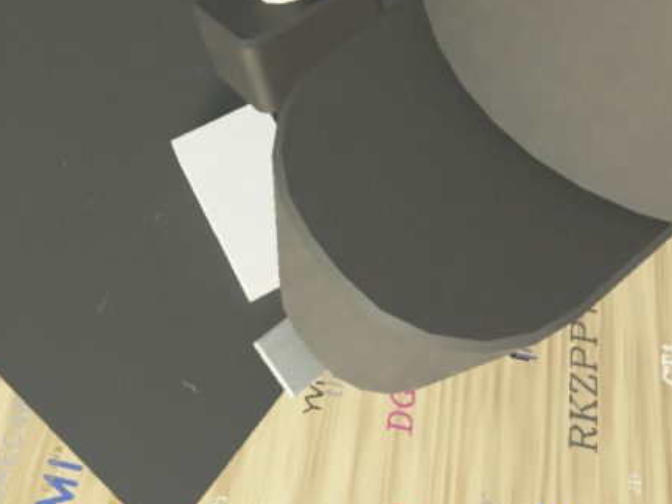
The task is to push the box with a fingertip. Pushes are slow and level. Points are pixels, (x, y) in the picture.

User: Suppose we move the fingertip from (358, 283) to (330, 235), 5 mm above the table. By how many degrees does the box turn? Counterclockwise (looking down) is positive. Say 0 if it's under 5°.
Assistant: 10
